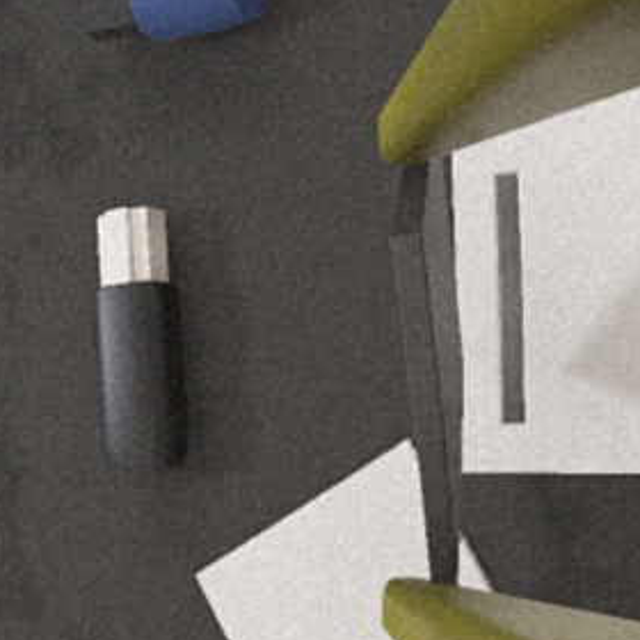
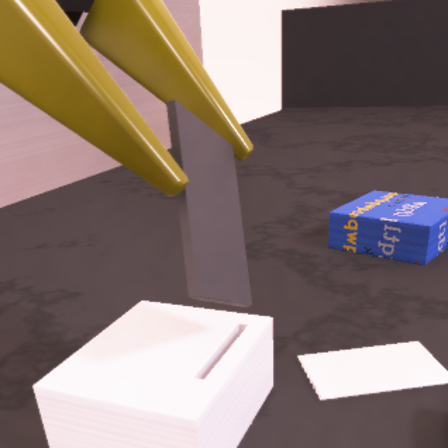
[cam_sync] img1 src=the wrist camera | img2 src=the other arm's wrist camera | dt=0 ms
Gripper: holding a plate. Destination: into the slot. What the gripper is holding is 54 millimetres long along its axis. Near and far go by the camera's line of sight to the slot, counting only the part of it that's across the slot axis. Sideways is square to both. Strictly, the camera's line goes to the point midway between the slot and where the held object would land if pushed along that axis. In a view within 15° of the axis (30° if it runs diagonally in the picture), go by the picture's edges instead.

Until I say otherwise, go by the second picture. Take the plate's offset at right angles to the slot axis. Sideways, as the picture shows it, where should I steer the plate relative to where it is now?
Further left

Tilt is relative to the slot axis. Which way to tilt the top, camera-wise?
Toward the camera.

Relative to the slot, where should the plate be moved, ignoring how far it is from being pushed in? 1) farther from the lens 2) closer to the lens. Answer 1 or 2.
1

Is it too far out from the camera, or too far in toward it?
Too far in toward the camera, 7 mm.

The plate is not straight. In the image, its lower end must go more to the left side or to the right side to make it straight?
left

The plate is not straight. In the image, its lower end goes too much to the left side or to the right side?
right
